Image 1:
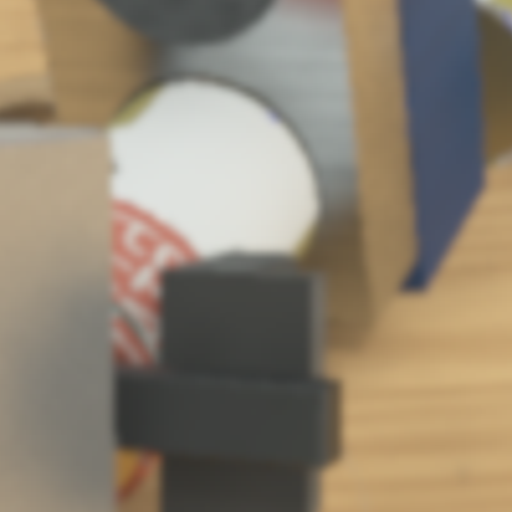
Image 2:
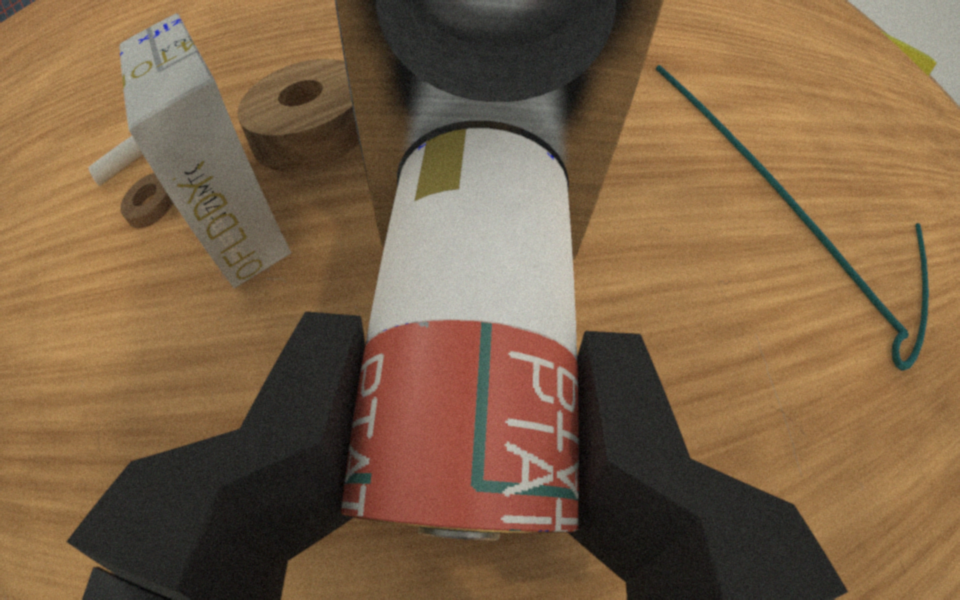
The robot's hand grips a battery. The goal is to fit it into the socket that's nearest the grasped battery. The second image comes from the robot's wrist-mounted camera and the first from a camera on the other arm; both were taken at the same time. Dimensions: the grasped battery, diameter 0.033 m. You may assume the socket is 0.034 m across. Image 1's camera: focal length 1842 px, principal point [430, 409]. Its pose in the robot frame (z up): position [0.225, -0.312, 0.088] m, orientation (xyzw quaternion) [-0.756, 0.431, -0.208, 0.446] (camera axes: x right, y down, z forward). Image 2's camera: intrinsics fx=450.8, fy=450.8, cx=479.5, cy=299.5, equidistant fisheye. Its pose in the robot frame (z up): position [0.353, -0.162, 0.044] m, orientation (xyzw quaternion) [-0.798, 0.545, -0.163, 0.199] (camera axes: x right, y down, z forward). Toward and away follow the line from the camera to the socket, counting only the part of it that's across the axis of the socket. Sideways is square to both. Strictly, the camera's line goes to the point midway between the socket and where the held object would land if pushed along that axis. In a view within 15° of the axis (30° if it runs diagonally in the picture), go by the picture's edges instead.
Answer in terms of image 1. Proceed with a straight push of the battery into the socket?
Yes. It's lined up and straight, so slide it straight in.
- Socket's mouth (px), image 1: [210, 183]
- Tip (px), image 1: [210, 187]
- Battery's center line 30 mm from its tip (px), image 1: [129, 284]
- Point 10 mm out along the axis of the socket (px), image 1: [184, 212]
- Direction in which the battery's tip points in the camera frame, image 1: [0.27, -0.53, 0.81]
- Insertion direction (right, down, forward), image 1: [0.26, -0.52, 0.82]
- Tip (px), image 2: [483, 191]
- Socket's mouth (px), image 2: [482, 188]
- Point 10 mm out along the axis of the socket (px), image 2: [479, 227]
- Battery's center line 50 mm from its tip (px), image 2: [464, 454]
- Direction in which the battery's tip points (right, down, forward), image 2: [0.06, -0.87, 0.48]
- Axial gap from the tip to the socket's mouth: 0 mm
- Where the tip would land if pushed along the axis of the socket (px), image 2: [483, 189]
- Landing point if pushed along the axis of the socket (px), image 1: [211, 185]
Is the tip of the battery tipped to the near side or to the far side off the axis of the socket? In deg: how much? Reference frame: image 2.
Near side, 1 degree
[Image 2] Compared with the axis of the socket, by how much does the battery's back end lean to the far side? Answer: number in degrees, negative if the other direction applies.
1
